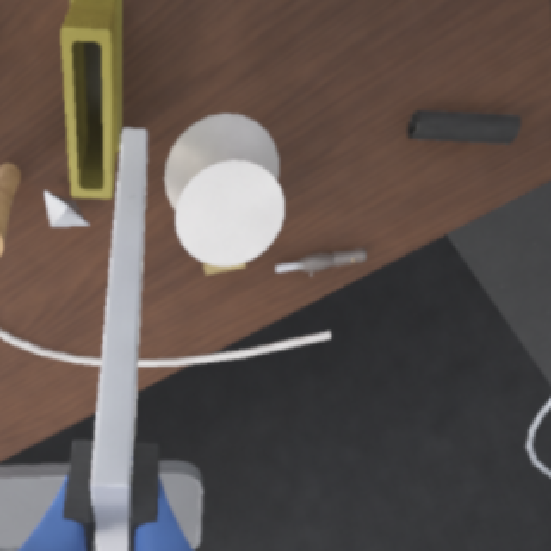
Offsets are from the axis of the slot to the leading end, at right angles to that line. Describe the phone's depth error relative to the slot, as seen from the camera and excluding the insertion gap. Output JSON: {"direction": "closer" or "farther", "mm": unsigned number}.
{"direction": "farther", "mm": 12.3}
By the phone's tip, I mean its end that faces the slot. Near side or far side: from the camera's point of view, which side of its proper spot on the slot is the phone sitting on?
Far side
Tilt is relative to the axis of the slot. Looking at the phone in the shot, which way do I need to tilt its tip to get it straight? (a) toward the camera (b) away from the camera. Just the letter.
b
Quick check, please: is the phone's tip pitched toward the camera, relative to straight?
Yes
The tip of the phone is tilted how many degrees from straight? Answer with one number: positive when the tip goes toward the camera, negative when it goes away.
+11°
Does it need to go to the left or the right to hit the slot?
left
